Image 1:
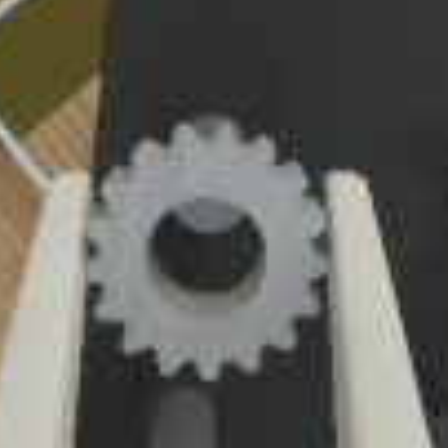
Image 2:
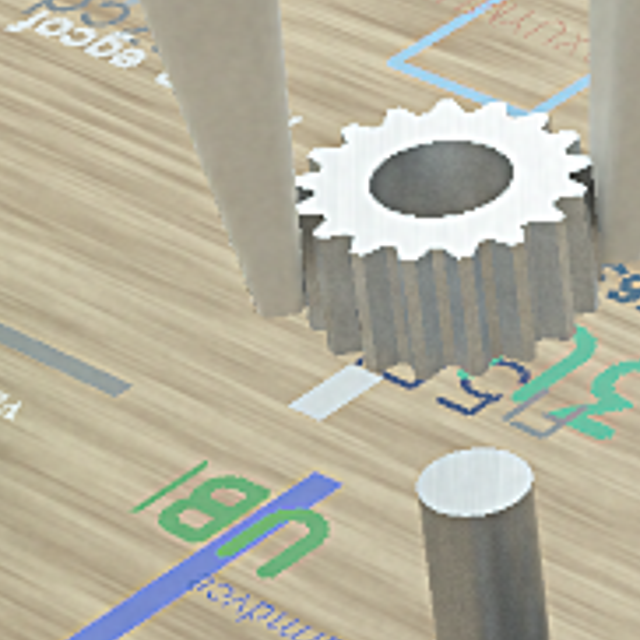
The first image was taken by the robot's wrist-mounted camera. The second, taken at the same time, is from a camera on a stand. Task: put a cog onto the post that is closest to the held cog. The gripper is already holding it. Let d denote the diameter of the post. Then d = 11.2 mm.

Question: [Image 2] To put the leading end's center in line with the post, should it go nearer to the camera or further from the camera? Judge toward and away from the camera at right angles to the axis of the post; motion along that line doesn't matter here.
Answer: further
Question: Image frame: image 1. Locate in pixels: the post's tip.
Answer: (209, 191)
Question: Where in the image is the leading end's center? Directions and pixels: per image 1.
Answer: (207, 238)
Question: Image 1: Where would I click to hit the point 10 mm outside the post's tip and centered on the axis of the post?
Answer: (208, 201)
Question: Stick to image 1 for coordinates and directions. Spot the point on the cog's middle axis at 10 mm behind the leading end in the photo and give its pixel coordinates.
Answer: (206, 253)
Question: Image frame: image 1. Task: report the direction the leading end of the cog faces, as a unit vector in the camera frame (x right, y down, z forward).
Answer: [0.00, -0.14, 0.99]
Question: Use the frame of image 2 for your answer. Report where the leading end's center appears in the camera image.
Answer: (455, 295)
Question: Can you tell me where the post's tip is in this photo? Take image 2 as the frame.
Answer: (474, 481)
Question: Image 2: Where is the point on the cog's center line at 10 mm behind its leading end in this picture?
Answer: (444, 205)
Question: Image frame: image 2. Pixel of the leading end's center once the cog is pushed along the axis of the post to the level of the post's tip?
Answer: (479, 496)
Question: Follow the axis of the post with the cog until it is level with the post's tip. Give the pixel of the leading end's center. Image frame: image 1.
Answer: (210, 210)
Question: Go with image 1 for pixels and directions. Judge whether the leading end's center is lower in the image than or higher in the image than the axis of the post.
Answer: lower
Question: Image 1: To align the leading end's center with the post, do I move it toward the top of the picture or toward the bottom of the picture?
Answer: up
